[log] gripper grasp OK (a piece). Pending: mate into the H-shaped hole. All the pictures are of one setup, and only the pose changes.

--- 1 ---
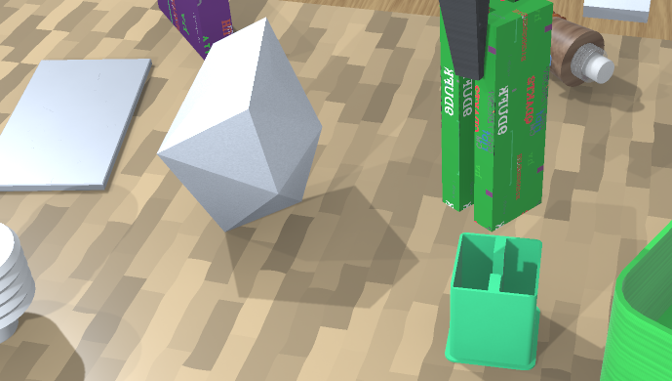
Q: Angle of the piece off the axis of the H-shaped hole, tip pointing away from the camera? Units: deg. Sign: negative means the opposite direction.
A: -4
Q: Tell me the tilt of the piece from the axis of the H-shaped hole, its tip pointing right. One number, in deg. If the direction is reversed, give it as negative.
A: 1
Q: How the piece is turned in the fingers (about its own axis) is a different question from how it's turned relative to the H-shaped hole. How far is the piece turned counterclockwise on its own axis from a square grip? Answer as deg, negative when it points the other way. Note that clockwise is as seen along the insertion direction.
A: -18
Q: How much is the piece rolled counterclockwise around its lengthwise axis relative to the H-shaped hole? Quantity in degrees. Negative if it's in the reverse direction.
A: -39
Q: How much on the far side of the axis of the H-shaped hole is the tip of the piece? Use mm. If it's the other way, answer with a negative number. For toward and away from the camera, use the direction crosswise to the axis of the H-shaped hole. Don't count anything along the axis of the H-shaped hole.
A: 14.9
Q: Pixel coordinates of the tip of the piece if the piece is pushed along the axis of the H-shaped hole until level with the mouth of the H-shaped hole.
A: (489, 240)
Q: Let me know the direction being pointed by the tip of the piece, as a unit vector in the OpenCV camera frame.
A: [0.03, 0.81, 0.59]

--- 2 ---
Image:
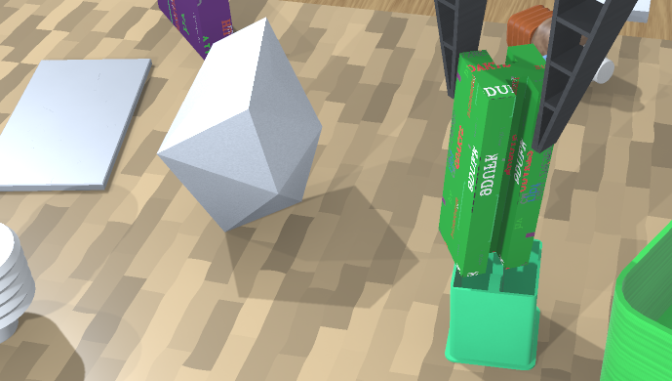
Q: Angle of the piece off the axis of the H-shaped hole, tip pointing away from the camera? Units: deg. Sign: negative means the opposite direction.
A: 3
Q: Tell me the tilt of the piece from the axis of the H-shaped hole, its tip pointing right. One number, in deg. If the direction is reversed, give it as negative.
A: -5
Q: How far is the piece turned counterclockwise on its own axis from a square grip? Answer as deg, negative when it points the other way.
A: -27
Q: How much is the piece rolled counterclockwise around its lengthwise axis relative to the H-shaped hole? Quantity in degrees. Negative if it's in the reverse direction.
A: 27
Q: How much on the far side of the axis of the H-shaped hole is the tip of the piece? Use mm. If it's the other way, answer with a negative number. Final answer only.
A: 3.5
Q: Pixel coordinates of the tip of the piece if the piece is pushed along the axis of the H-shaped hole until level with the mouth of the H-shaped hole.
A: (482, 257)
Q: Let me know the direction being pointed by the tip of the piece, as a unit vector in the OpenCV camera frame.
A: [-0.07, 0.73, 0.68]

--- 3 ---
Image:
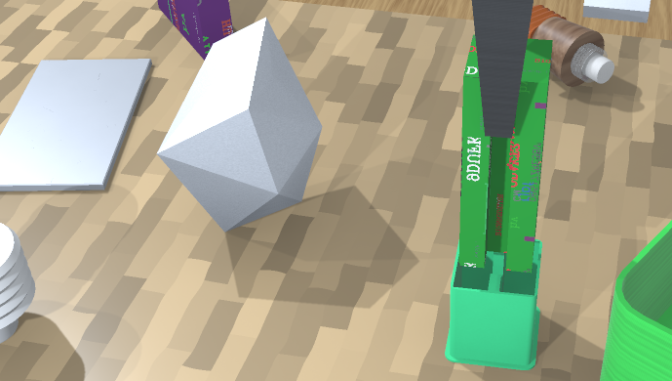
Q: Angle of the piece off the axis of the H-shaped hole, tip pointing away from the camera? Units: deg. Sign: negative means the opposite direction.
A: 0
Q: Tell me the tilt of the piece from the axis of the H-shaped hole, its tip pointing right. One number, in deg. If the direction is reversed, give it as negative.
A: 0
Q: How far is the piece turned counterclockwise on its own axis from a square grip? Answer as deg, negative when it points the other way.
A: 0
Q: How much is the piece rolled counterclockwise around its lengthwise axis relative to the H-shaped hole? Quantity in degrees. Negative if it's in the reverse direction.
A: 0
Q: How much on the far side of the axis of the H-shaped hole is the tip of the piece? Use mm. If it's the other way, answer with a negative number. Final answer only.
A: 0.0
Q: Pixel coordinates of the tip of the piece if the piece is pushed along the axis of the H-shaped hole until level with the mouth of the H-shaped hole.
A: (497, 263)
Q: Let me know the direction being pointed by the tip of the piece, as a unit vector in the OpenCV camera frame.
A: [0.01, 0.76, 0.64]

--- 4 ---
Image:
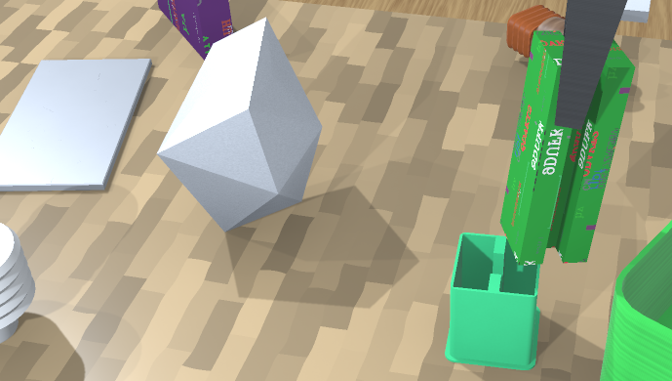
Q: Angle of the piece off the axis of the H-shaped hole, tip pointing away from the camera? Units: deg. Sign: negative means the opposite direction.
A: -5
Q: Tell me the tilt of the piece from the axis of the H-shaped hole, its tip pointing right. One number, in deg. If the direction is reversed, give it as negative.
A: -5
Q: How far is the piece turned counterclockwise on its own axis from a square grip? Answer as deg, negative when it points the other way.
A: 20
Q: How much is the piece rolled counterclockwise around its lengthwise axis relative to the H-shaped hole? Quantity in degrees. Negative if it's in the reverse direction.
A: 20
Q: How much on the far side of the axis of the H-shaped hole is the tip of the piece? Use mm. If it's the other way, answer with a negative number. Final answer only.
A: 6.9
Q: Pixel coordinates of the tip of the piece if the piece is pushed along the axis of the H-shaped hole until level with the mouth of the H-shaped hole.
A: (541, 256)
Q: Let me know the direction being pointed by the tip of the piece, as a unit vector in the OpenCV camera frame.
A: [-0.09, 0.81, 0.59]

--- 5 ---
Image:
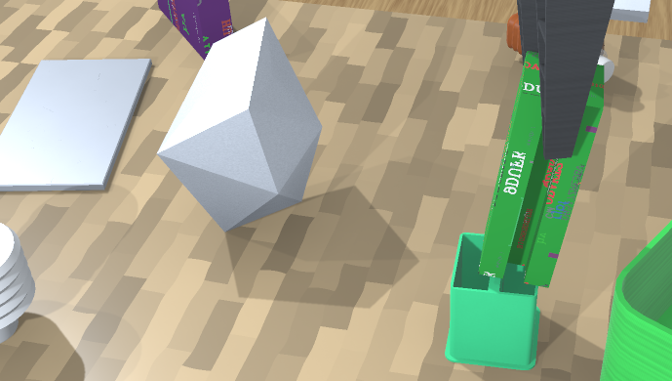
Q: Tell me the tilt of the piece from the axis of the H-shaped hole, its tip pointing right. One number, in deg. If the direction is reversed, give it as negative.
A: -8
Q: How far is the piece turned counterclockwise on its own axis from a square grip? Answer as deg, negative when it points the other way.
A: -14
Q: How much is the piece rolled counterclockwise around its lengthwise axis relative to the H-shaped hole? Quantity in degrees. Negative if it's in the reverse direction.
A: 0
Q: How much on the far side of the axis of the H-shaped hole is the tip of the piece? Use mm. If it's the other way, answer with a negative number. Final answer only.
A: 2.3
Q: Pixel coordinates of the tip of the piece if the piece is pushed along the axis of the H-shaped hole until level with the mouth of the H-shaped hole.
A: (515, 261)
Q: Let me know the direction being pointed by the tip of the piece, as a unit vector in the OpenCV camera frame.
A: [-0.12, 0.75, 0.65]
